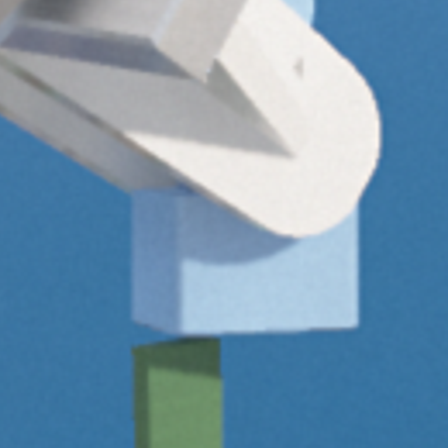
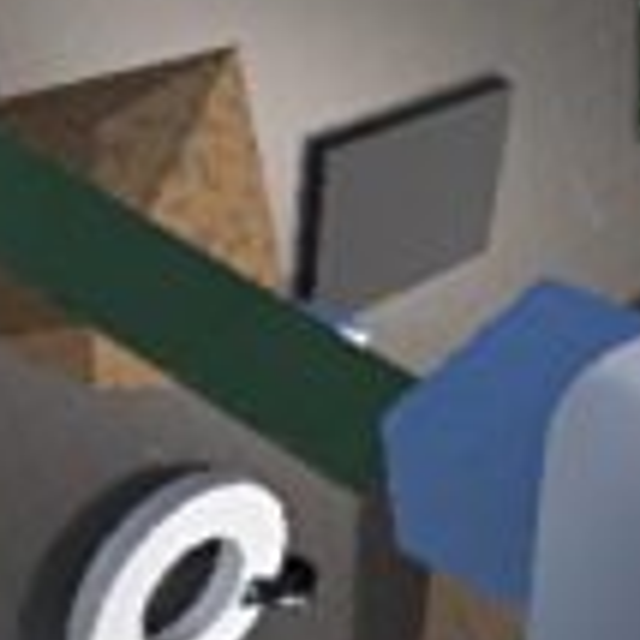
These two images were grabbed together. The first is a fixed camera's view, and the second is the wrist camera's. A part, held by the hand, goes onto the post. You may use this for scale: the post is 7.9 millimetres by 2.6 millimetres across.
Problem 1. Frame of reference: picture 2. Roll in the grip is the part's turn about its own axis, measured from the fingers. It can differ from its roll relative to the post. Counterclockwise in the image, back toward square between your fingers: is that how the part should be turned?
Yes
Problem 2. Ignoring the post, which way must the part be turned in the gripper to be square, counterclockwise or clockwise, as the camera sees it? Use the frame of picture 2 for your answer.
It must be turned counterclockwise in the gripper.
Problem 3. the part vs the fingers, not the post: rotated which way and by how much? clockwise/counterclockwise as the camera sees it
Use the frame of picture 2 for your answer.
clockwise, 14.8°
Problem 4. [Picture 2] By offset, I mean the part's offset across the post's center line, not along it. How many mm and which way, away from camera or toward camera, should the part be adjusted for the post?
4.5 mm toward the camera.
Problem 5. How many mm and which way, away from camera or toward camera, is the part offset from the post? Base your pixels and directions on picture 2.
4.5 mm away from the camera.
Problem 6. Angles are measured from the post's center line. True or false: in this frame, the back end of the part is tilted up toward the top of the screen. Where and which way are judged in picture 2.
True
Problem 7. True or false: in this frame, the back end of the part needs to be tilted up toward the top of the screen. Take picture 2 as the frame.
False
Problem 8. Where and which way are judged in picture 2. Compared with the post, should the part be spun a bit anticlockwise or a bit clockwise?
anticlockwise
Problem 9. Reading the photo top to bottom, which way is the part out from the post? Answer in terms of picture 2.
Toward the top
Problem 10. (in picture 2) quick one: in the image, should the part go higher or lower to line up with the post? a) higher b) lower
b
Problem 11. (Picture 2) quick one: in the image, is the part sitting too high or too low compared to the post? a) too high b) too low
a
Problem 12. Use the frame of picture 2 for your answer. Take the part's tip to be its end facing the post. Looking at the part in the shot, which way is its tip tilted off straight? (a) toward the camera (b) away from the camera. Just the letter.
b
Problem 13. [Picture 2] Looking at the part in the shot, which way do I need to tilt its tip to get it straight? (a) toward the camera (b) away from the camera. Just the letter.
a
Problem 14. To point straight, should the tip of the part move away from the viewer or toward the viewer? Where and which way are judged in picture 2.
toward
